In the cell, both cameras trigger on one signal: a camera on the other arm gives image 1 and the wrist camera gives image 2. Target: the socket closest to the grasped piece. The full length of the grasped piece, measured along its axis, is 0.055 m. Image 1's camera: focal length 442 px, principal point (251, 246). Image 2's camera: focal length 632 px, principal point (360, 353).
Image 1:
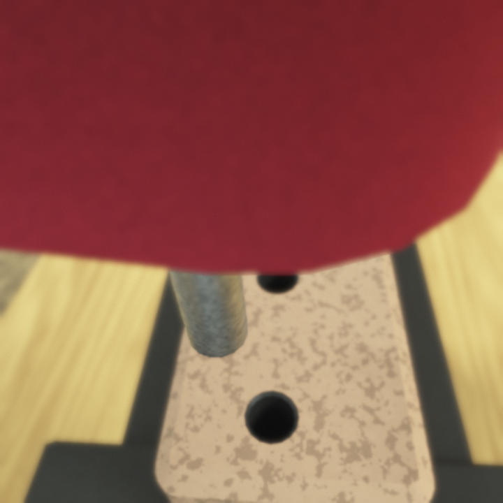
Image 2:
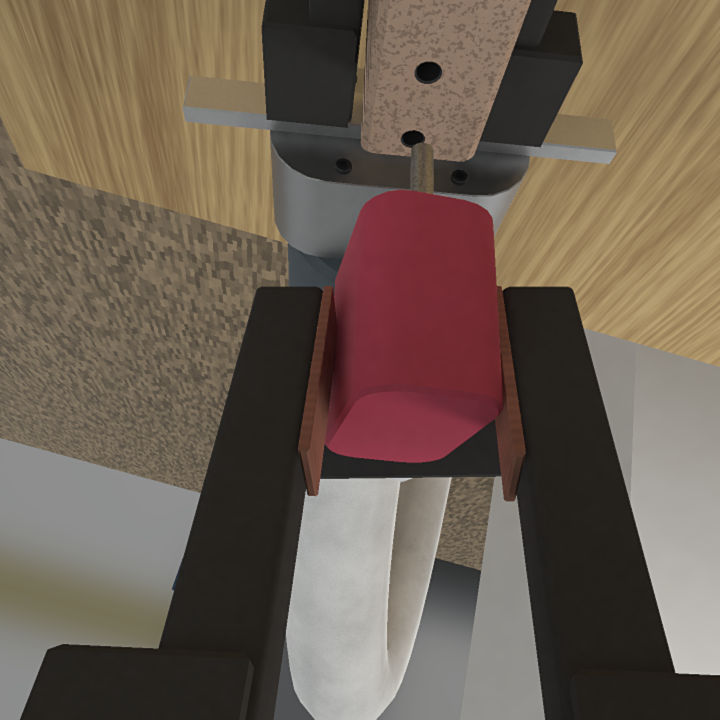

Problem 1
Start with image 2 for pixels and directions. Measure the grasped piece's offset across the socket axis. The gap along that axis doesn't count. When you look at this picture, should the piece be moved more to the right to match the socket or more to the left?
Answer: right

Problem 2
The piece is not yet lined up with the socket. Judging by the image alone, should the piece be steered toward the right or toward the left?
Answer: Toward the right

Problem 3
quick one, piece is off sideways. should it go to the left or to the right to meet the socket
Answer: to the right

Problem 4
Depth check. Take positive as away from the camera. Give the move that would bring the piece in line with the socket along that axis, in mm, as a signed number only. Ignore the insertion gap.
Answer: -2

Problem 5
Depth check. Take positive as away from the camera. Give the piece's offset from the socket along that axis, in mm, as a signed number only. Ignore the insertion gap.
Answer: +2

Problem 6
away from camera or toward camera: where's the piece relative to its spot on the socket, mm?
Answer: away from camera, 2 mm

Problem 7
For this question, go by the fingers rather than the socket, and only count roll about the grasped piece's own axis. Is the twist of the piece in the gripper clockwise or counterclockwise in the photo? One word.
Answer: clockwise

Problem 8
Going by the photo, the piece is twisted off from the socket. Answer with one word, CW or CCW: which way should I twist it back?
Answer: CCW

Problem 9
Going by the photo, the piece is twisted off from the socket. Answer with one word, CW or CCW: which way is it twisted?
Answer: CW
